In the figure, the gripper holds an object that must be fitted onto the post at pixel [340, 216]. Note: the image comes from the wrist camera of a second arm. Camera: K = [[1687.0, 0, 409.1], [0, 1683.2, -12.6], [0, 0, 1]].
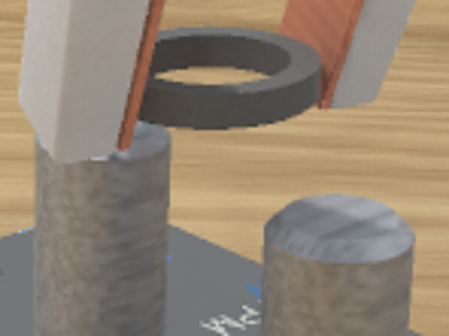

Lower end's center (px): (211, 92)
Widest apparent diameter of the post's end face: 117 px
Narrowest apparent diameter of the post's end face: 45 px
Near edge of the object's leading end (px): (205, 130)
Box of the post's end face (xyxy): [282, 194, 399, 239]
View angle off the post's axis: 67°
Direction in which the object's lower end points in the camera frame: [-0.04, 0.96, 0.27]
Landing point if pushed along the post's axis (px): (209, 146)
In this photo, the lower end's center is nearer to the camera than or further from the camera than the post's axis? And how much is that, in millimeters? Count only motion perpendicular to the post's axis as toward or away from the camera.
Further, 21.4 mm
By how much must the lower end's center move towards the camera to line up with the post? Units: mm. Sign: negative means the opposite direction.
21.4
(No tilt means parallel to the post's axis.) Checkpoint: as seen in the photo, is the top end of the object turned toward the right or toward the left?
left
